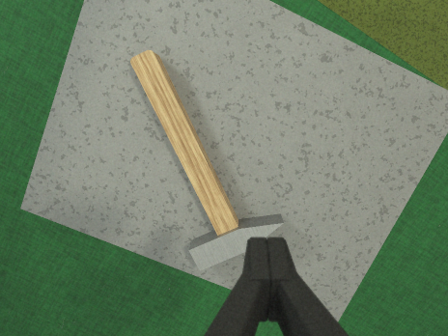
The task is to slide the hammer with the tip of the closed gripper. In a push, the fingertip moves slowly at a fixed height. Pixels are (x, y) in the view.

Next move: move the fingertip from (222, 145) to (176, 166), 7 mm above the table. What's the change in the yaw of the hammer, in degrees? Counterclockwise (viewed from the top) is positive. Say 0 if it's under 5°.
29
